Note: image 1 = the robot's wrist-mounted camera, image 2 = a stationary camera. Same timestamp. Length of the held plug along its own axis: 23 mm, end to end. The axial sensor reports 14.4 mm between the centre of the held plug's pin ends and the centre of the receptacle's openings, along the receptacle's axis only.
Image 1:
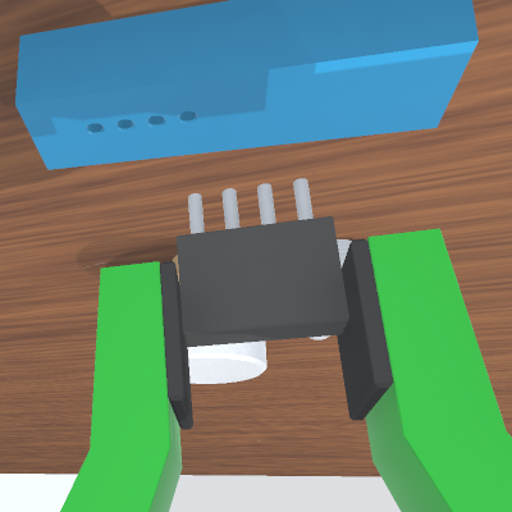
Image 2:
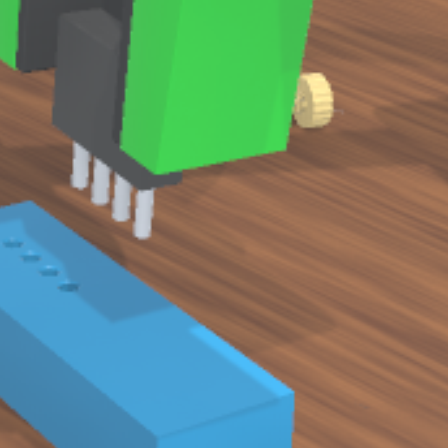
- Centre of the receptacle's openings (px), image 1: (140, 123)
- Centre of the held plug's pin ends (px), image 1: (246, 189)
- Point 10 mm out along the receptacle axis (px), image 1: (140, 177)
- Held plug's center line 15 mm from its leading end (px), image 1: (256, 280)
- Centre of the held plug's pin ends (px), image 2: (109, 209)
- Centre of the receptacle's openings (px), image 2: (40, 263)
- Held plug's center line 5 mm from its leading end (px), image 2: (113, 173)
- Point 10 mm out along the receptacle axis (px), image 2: (40, 196)
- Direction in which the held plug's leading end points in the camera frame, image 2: [-0.12, 0.91, 0.39]
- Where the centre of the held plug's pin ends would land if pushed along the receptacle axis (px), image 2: (107, 309)
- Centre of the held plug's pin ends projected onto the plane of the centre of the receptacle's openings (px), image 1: (242, 107)
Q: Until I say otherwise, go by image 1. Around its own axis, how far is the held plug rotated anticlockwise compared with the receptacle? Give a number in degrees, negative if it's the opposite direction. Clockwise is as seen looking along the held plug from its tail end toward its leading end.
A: 0
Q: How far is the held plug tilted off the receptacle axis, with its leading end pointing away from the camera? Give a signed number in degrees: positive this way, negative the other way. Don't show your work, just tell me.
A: 2
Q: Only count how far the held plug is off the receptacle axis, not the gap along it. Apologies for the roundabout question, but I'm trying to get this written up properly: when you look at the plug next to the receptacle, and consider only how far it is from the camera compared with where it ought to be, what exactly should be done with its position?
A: Move it farther from the camera
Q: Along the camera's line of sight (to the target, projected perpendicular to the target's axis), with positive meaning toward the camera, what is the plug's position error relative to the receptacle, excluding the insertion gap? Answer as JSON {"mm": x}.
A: {"mm": 2}
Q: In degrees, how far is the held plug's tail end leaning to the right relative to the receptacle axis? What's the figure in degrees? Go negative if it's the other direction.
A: 3
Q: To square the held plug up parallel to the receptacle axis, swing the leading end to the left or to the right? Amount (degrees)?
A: 3° right
